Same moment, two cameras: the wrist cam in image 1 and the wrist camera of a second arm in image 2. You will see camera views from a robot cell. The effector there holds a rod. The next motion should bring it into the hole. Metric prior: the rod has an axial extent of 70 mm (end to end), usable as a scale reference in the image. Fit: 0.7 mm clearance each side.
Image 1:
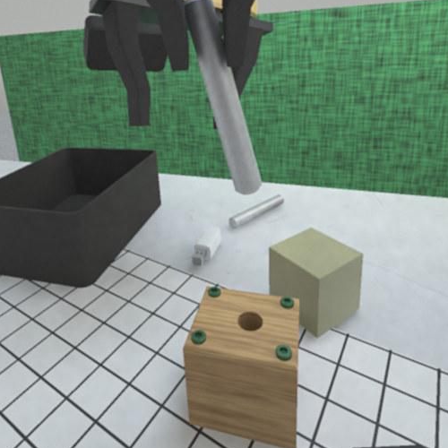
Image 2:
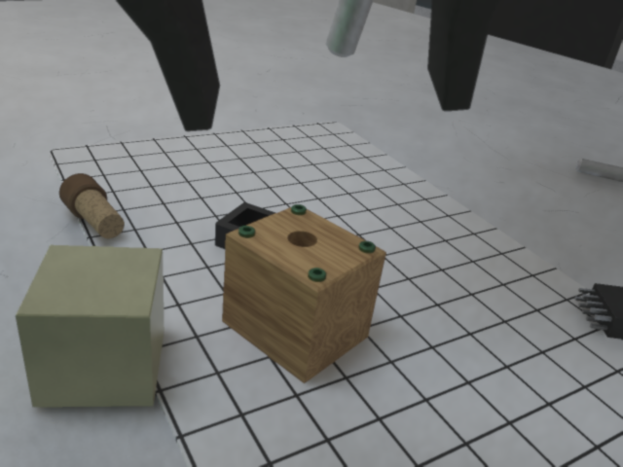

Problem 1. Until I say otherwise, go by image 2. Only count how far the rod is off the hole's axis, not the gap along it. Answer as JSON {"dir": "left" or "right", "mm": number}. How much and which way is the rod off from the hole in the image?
{"dir": "right", "mm": 4.0}
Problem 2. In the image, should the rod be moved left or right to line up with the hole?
Left
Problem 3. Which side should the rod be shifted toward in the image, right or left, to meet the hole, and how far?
Left, 4.0 mm
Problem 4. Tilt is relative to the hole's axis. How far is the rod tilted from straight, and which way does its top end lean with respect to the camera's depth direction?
9 degrees, top end toward the camera
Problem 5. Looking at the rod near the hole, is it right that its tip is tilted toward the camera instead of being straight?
No
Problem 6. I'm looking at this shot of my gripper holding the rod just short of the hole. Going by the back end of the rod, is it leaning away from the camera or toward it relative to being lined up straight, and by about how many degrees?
Toward the camera, 9°
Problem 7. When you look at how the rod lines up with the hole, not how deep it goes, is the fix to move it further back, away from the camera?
No
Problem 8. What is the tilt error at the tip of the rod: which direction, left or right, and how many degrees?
Left, 10°
